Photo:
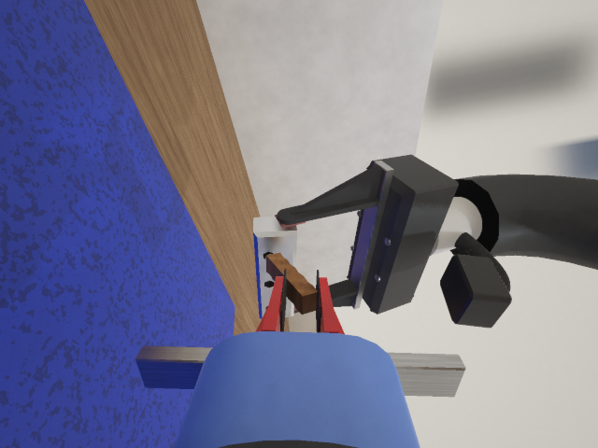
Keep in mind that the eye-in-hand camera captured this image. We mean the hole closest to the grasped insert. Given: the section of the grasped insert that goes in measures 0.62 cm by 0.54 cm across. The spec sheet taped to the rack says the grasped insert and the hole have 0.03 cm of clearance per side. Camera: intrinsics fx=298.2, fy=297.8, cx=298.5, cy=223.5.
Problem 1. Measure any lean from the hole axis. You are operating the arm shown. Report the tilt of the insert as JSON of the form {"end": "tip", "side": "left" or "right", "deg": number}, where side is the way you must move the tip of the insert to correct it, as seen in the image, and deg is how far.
{"end": "tip", "side": "right", "deg": 20}
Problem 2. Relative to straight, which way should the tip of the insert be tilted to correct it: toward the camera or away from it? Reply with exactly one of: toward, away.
toward
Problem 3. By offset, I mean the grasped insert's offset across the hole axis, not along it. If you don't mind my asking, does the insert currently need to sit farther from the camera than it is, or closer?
farther
